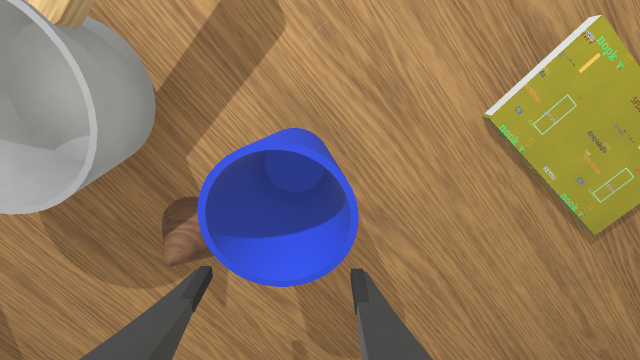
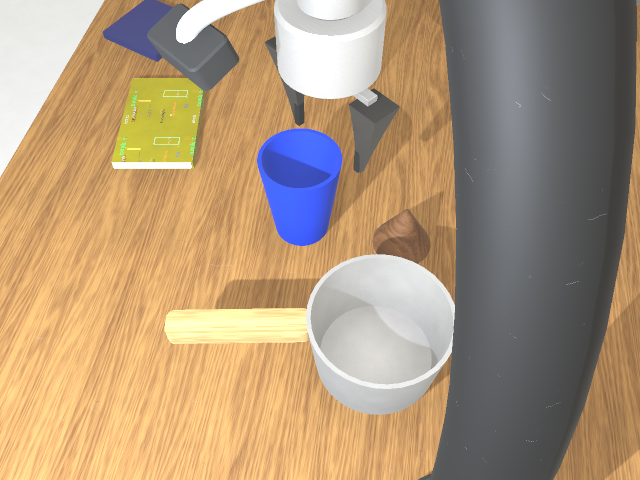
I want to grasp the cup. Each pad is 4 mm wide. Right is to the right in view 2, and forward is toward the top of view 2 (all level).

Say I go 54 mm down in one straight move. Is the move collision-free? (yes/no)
yes
